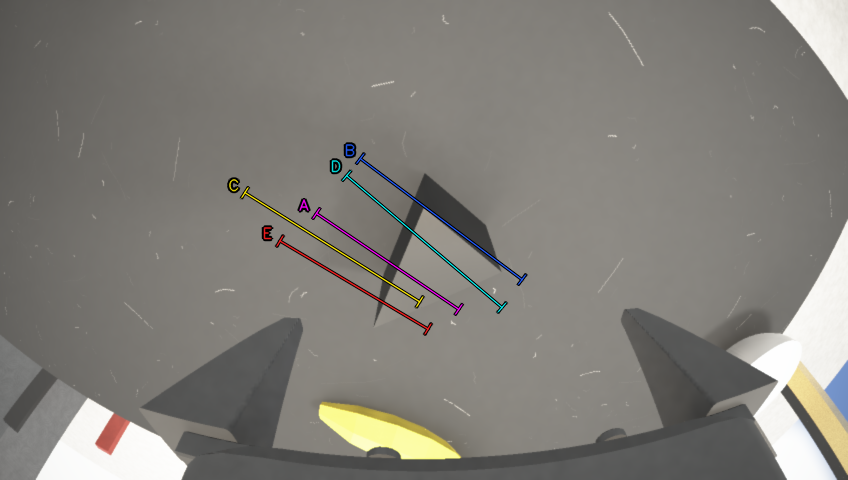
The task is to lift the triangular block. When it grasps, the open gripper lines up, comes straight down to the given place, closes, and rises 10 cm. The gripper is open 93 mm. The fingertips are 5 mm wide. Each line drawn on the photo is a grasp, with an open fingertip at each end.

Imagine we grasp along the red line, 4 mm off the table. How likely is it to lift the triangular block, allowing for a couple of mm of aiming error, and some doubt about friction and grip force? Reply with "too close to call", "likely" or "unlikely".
unlikely
